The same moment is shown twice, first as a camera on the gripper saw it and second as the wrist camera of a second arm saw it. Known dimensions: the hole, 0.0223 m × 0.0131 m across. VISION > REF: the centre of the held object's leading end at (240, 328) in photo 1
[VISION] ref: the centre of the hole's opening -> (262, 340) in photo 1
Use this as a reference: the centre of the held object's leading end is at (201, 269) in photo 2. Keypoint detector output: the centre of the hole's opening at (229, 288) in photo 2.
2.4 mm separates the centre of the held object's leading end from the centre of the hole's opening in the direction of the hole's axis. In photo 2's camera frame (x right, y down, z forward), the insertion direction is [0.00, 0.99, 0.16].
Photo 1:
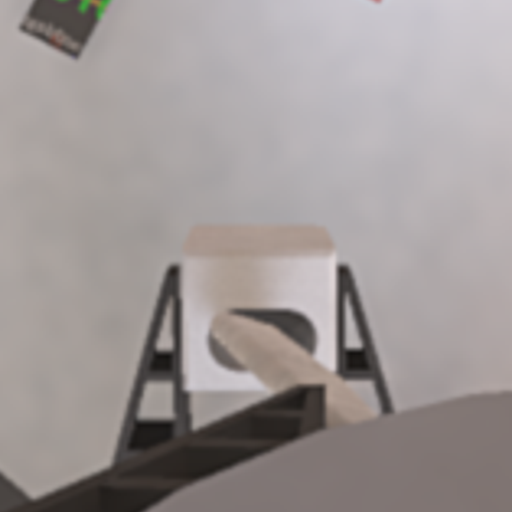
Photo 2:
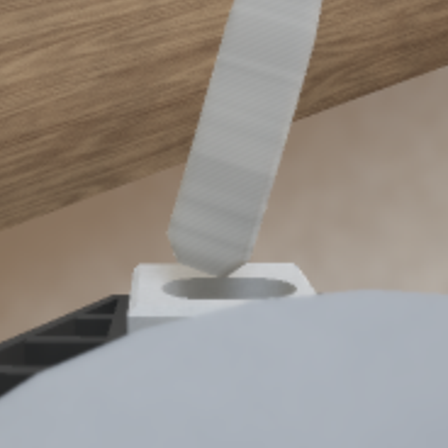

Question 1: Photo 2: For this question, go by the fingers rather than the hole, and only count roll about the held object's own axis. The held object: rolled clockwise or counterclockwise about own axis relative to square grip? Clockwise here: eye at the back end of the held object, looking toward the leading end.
Clockwise

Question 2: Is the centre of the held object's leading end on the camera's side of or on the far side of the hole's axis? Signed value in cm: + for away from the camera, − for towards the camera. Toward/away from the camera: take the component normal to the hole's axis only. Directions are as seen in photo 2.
0.28

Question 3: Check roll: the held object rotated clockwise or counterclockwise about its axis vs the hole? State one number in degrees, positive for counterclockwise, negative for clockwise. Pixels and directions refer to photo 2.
-21

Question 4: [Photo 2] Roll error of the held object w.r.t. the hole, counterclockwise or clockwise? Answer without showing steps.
Clockwise
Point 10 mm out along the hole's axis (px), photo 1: (262, 353)
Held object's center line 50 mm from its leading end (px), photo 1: (322, 399)
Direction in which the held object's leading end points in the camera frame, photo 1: [-0.37, -0.17, 0.91]
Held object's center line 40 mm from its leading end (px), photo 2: (269, 36)
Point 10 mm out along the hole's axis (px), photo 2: (230, 228)
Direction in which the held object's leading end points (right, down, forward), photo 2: [-0.27, 0.95, 0.16]
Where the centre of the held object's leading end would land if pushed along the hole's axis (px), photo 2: (201, 283)
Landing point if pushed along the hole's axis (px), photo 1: (240, 325)
